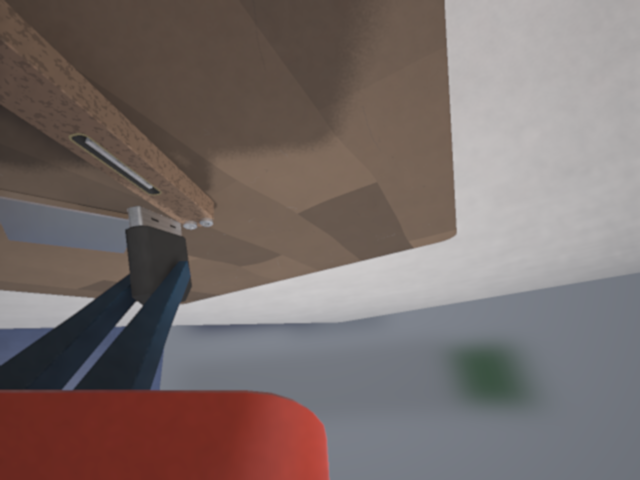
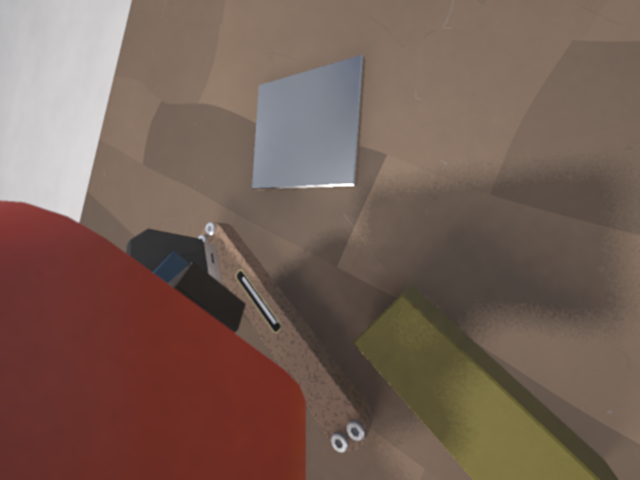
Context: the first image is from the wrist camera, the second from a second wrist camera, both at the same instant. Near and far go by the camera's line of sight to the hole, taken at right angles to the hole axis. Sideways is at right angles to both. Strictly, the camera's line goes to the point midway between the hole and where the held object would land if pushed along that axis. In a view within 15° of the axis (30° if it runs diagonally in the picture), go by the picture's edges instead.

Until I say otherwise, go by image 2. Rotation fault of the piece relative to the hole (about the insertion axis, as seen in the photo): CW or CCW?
CW
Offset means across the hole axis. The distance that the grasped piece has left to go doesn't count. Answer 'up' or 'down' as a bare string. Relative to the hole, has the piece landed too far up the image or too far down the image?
up
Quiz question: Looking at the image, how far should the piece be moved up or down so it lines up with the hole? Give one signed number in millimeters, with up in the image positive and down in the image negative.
-14.8 mm
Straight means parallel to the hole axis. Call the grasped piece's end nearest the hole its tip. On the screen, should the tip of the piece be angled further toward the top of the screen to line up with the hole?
Yes
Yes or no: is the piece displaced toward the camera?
No
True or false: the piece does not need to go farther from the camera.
True
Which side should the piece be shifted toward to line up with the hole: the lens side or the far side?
the lens side
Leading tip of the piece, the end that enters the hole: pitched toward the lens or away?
Toward the lens
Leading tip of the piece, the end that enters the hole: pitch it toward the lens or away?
Away
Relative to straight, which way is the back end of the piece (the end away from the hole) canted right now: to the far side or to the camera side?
Far side
